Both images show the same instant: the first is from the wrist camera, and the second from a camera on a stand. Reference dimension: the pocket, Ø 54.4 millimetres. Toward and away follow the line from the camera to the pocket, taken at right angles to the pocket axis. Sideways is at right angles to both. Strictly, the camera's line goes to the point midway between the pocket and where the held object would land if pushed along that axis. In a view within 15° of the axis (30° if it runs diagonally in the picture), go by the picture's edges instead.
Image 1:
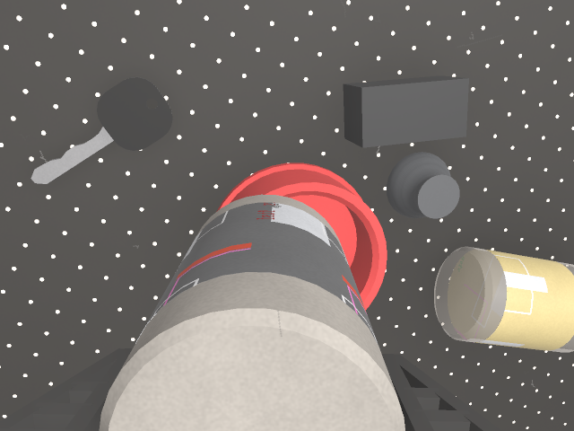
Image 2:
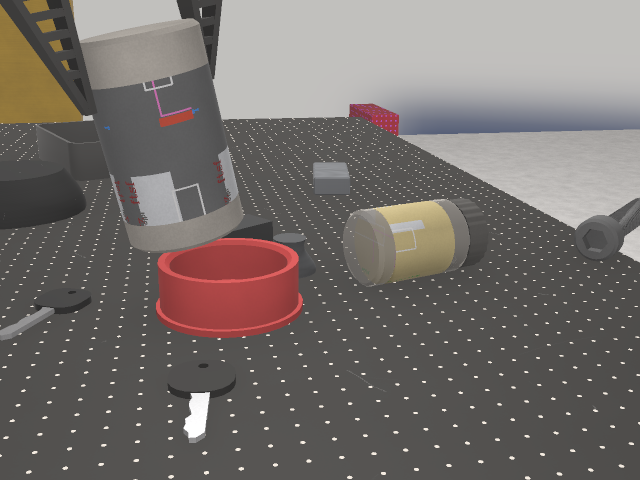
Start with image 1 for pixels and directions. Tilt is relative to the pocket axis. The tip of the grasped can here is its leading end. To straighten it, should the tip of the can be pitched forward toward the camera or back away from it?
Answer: The tip should be pitched forward toward the camera.

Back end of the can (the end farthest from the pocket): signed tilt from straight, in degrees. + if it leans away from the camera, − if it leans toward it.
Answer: -7.9°

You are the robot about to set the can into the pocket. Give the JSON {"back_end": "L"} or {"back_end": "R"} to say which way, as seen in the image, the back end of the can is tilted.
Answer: {"back_end": "L"}

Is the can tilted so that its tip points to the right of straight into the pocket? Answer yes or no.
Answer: yes

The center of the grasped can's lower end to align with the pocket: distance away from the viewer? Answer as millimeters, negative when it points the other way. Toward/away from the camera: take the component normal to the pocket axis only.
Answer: 13.4

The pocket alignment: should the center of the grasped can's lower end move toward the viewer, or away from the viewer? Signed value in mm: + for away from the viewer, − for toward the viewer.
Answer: 13.4
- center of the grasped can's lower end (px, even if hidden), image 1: (267, 268)
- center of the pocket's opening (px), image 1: (305, 266)
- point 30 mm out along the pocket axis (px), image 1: (327, 304)
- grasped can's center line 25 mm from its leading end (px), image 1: (264, 299)
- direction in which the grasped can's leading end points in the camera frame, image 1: [-0.01, -0.25, 0.97]
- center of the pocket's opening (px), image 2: (228, 258)
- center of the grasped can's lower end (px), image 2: (188, 230)
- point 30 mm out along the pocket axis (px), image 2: (227, 195)
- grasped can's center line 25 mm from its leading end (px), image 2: (174, 178)
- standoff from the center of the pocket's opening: 14.9 mm
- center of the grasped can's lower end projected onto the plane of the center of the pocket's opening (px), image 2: (189, 262)
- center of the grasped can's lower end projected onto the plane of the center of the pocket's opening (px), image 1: (260, 252)

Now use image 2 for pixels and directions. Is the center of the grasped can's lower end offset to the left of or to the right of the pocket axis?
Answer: left

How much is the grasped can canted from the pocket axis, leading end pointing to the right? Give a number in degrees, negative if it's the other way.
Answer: 11.2

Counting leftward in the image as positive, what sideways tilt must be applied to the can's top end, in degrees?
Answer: -11.2°
